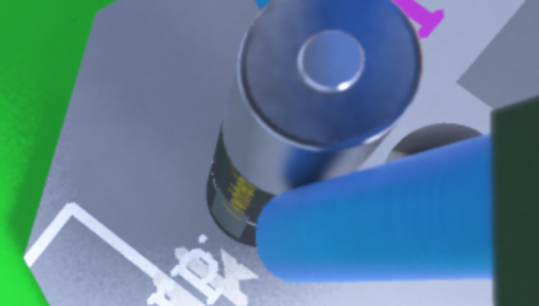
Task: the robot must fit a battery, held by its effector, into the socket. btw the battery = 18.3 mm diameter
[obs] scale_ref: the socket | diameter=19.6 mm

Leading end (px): [263, 192]
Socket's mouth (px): [443, 182]
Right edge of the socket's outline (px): [507, 180]
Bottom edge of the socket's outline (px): [442, 241]
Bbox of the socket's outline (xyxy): [380, 122, 507, 241]
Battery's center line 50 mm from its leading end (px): [308, 105]
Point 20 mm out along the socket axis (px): [480, 168]
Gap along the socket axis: 8.7 mm
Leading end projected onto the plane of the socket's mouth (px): [258, 197]
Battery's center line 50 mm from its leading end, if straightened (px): [309, 155]

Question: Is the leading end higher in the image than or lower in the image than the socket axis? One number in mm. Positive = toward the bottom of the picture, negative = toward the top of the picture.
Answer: 2.0

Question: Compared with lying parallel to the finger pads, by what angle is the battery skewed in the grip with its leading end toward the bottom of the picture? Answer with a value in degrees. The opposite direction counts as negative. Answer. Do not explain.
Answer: 7

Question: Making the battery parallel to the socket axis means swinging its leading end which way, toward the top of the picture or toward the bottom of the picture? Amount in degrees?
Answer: Up, 7 deg

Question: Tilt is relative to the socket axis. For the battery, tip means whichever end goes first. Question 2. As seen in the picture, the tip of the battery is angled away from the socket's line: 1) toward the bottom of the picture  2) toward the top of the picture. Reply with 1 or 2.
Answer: 1
